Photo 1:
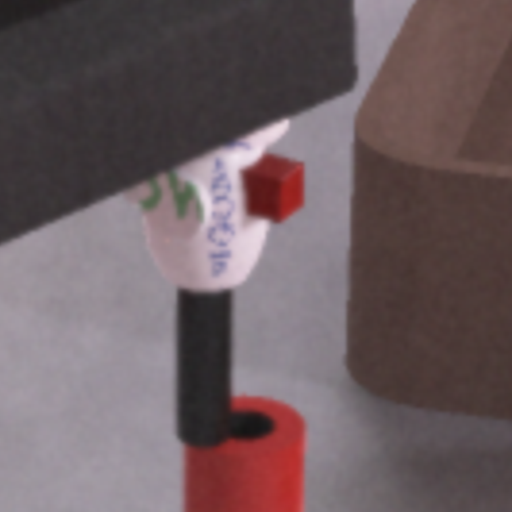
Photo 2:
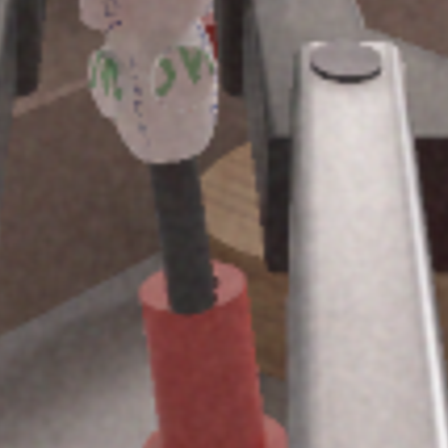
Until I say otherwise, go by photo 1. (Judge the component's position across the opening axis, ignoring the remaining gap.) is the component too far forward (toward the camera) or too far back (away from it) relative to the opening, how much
too far forward, 2 mm

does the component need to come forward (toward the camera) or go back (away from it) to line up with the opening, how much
back, 2 mm

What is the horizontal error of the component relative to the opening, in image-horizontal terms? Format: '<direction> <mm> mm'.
left 3 mm

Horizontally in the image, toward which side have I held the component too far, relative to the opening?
The left.

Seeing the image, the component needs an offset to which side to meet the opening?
The right
